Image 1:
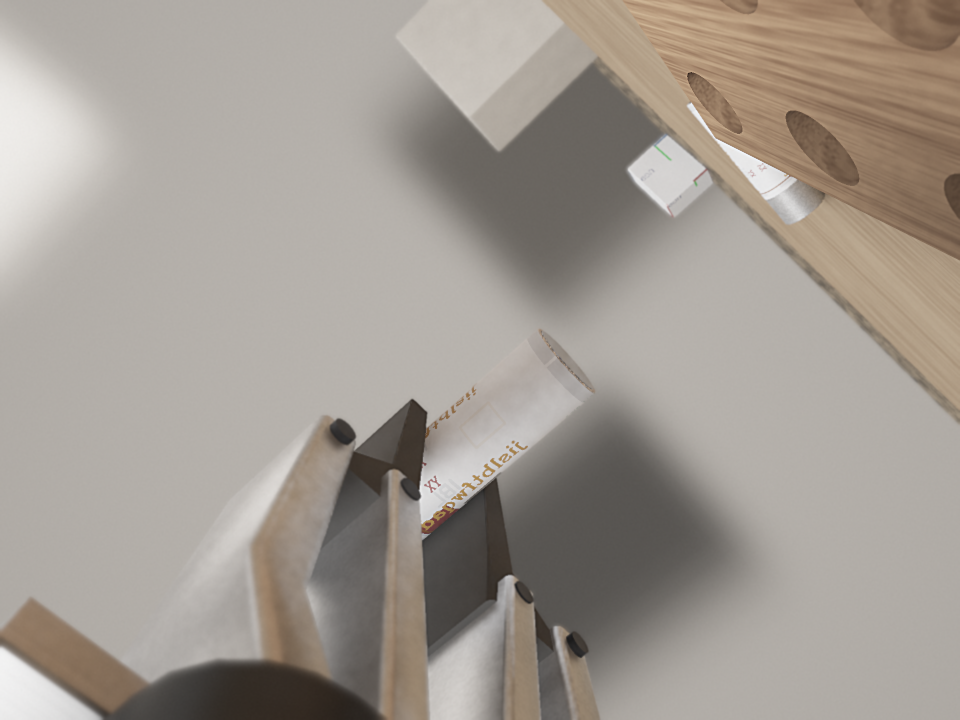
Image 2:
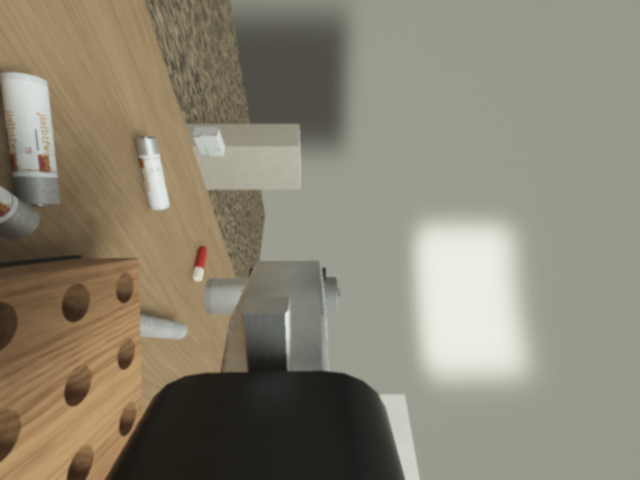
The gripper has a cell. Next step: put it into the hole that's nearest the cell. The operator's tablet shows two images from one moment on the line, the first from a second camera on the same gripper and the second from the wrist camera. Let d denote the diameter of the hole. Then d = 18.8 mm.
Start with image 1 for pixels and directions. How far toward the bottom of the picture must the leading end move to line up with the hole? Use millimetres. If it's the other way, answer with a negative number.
+1.6
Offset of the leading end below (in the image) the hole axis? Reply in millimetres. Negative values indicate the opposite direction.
-1.6
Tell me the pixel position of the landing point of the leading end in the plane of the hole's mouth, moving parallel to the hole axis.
(809,148)
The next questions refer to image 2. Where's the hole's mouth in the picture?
(76,302)
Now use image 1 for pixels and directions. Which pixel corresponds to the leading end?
(567,359)
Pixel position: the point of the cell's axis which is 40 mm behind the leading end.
(432,477)
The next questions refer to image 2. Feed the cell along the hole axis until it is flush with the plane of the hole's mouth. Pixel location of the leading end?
(83,297)
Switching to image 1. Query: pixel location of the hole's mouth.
(821,148)
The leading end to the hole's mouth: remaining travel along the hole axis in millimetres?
62.8 mm
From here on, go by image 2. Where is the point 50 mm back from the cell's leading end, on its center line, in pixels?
(307,295)
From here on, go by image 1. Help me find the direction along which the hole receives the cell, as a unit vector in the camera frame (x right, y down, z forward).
[0.73, -0.66, -0.19]
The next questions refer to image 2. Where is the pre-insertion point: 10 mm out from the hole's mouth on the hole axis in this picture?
(97,302)
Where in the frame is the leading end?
(209,296)
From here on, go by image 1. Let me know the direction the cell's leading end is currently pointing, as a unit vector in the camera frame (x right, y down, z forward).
[0.73, -0.66, -0.20]
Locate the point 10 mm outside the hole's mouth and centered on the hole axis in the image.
(778,185)
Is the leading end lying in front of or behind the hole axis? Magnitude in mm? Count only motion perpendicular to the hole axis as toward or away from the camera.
behind, 5.0 mm
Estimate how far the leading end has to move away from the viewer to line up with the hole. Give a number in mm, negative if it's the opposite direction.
-5.0
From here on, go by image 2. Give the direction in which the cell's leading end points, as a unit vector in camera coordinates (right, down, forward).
[-1.00, 0.01, -0.03]
